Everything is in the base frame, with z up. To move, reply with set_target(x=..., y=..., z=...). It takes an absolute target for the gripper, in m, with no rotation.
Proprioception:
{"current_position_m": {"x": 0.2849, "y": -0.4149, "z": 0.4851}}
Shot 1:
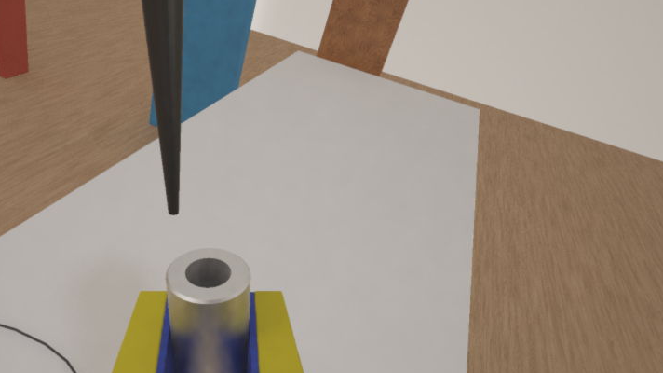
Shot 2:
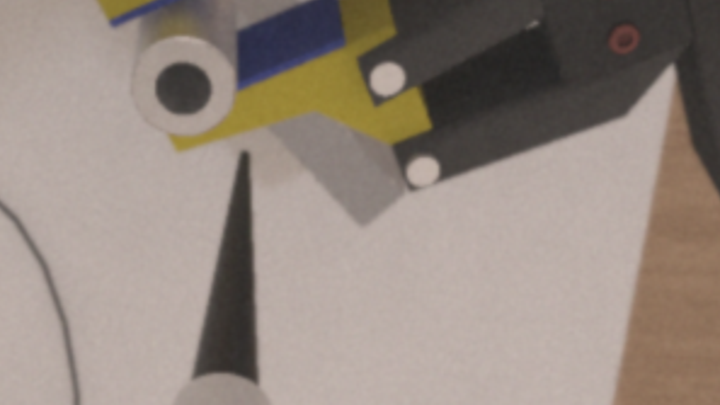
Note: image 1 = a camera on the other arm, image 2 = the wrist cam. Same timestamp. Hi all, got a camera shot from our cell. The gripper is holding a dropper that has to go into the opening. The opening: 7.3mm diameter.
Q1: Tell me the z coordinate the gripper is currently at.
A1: 0.4851
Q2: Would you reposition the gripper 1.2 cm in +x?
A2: set_target(x=0.2969, y=-0.4149, z=0.4851)
